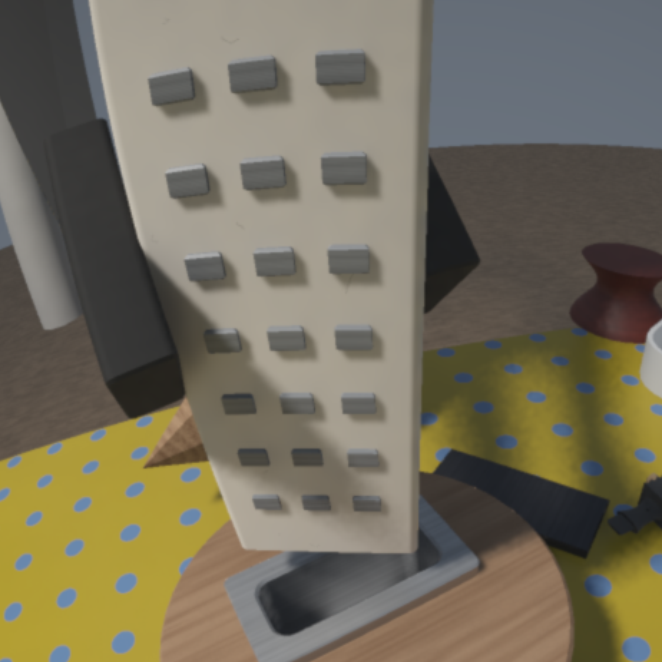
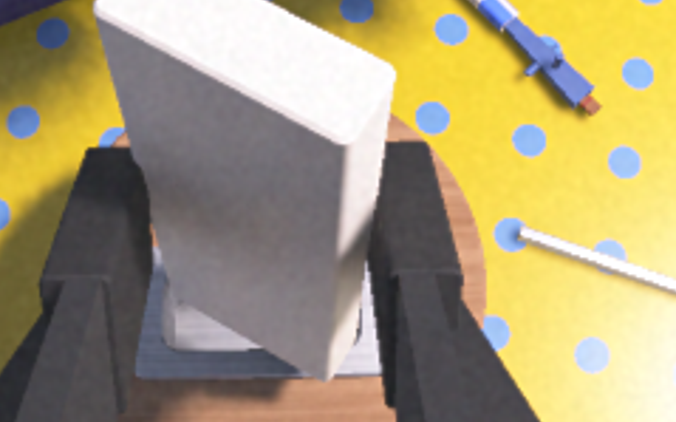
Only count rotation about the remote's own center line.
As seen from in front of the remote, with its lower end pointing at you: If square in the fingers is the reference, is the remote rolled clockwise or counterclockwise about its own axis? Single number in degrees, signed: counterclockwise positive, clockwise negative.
32
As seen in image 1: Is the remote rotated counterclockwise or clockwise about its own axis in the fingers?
clockwise
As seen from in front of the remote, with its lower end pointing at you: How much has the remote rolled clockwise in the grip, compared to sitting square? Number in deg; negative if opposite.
-32
